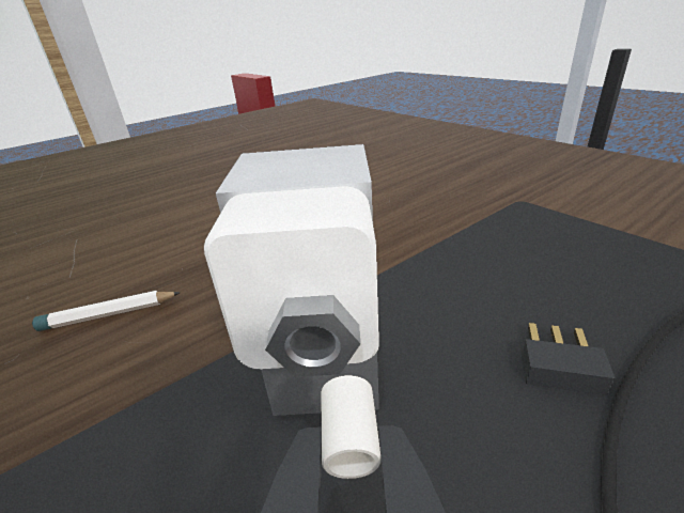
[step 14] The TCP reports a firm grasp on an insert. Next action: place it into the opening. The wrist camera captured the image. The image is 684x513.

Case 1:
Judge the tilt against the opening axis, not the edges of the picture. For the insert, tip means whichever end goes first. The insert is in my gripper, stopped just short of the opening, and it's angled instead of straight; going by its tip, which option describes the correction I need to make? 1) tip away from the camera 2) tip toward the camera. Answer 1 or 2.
1
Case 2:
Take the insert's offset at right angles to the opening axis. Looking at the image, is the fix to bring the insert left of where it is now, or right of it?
The fix is to bring it left.
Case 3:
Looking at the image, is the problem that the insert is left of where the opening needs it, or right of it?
It's right of it.
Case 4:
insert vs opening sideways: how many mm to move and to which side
10.4 mm, left
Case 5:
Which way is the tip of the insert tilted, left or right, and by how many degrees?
Left, 2 degrees
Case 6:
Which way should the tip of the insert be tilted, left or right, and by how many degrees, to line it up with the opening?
Right, 2 degrees
